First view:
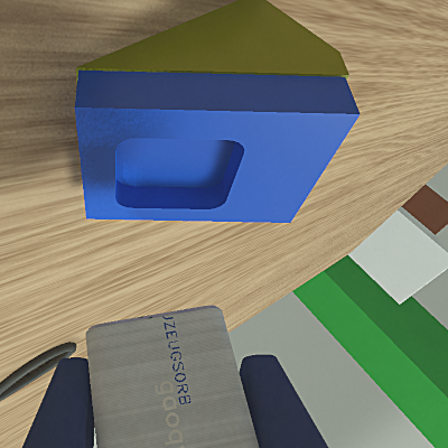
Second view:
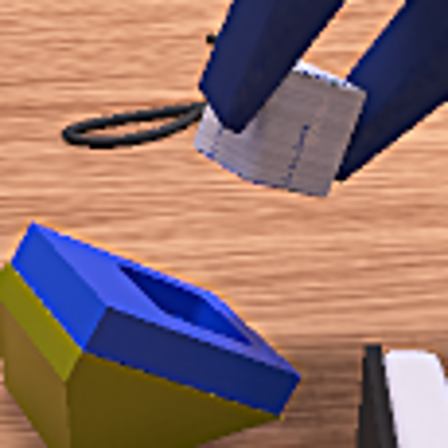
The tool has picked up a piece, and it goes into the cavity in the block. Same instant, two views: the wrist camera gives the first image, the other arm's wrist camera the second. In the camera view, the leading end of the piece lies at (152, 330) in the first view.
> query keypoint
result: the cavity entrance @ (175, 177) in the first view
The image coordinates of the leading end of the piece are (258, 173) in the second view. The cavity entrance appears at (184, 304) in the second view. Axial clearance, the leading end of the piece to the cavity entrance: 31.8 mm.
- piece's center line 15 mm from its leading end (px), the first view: (168, 417)
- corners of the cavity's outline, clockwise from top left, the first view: (115, 137), (249, 140), (222, 209), (115, 207)
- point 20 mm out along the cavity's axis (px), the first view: (180, 260)
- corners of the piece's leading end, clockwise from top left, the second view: (191, 147), (269, 165), (327, 200), (247, 182)
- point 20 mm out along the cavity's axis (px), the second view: (229, 224)
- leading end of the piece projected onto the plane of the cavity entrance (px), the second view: (189, 298)
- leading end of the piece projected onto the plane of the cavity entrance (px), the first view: (149, 193)

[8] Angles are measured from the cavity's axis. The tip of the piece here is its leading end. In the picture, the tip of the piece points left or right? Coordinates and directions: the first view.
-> left

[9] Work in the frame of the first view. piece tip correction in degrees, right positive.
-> 9.2

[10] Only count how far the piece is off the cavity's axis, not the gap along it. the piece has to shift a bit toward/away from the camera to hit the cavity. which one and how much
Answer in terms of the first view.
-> toward, 6.0 mm

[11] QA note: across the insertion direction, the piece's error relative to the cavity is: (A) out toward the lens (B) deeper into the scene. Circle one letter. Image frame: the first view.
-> B

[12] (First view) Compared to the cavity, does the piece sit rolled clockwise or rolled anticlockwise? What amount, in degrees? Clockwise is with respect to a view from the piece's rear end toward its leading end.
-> anticlockwise, 3.2°

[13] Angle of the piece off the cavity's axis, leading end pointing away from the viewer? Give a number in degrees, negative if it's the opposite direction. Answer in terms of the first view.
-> -3.6

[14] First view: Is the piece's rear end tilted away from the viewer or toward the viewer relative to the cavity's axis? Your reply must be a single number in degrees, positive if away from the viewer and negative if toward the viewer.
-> 3.6

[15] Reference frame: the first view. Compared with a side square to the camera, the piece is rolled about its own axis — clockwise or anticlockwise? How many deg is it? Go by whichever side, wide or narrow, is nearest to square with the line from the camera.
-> clockwise, 3.6°

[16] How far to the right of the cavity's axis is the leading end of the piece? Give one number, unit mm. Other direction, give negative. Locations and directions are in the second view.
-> 0.3

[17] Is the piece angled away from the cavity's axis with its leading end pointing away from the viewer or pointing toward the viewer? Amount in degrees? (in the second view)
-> away, 3.8°
